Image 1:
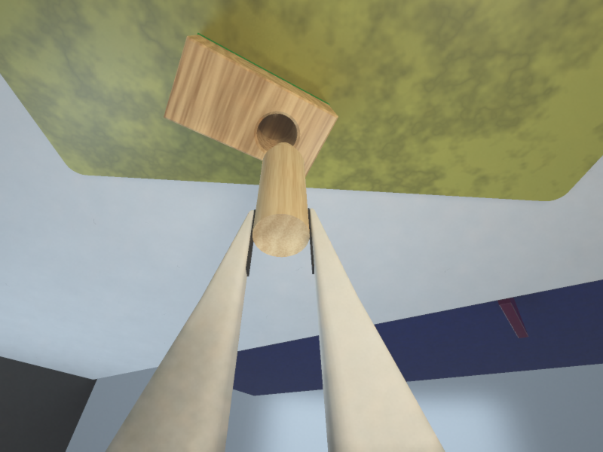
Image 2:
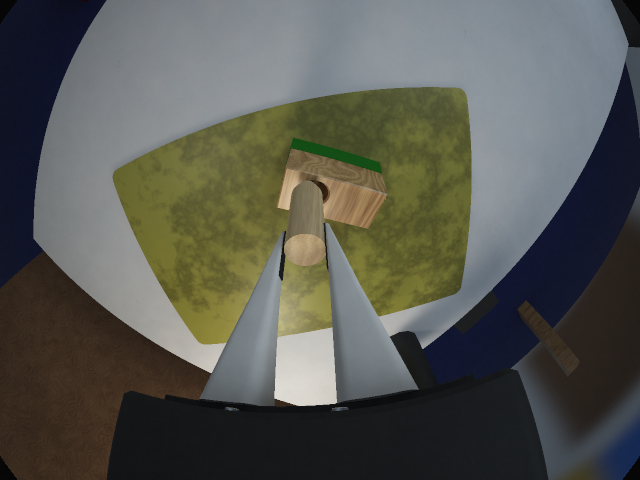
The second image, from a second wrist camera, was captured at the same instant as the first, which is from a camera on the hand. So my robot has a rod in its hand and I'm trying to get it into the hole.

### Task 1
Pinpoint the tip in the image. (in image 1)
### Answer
x=283, y=153

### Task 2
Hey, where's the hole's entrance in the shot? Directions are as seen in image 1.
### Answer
x=277, y=135

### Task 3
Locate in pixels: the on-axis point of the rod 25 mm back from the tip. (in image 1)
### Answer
x=283, y=172

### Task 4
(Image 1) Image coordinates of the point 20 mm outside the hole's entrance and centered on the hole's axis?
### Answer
x=278, y=144

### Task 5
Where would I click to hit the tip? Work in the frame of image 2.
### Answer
x=307, y=188

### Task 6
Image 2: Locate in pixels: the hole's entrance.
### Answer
x=313, y=193

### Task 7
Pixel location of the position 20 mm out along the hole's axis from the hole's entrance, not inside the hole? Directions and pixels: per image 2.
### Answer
x=312, y=206

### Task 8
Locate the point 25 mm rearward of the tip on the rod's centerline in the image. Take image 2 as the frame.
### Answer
x=306, y=201

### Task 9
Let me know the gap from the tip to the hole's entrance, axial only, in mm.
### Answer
5.1

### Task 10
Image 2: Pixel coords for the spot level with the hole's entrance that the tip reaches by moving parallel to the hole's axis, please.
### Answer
x=307, y=184

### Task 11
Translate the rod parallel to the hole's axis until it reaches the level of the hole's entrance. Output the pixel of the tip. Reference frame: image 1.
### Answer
x=283, y=150

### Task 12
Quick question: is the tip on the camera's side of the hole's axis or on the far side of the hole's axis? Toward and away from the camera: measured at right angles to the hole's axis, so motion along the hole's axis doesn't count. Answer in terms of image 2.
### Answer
Camera's side

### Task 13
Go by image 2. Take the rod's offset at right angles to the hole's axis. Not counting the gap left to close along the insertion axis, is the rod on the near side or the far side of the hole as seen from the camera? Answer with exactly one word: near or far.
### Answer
near

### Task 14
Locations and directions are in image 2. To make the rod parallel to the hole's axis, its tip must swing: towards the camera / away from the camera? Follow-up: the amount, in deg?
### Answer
8° towards

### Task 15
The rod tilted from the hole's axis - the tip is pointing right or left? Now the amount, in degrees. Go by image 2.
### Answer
2° left

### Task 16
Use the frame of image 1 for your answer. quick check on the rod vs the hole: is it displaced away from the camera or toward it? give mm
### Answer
away from the camera, 11.0 mm

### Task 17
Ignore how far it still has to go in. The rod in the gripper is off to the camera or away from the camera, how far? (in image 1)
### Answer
Away from the camera, 11.0 mm.
